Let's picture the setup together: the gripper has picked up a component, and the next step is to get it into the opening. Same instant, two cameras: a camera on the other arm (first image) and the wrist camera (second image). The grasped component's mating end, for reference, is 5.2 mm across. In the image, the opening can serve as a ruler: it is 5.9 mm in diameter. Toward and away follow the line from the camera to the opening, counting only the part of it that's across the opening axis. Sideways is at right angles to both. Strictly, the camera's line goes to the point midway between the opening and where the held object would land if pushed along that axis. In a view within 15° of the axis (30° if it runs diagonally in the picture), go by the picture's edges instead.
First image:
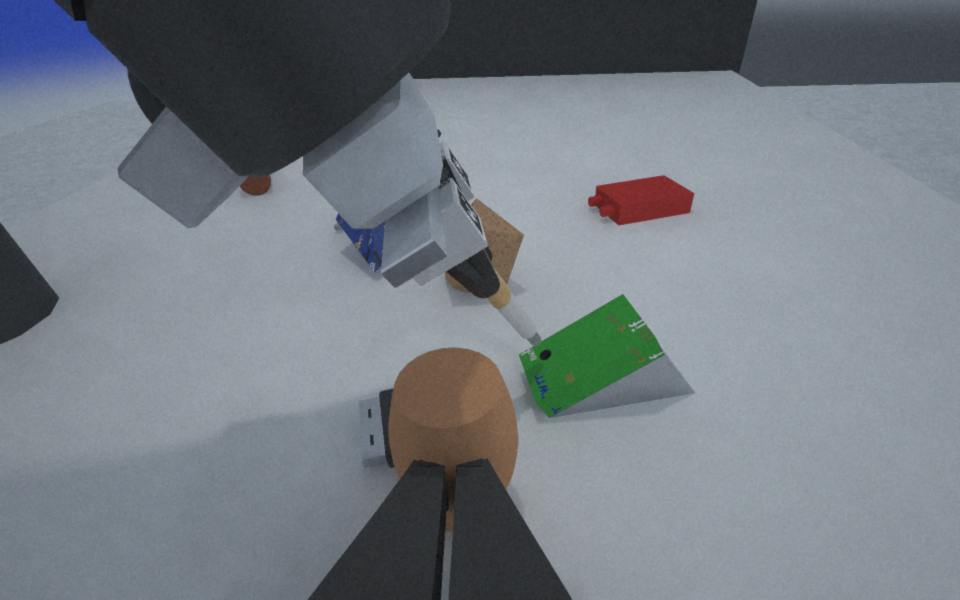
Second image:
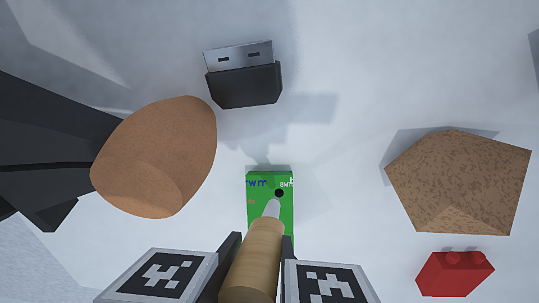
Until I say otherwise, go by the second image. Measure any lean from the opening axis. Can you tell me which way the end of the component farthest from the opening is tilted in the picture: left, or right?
Left
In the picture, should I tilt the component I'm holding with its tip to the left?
Yes
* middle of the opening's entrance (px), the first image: (545, 354)
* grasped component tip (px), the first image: (537, 342)
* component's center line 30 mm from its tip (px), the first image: (502, 299)
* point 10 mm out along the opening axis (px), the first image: (534, 341)
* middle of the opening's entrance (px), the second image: (279, 193)
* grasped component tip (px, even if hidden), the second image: (275, 200)
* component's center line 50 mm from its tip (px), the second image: (260, 250)
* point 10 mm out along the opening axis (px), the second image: (278, 198)
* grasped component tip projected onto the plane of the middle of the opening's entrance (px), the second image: (275, 194)
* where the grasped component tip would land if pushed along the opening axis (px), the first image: (548, 356)
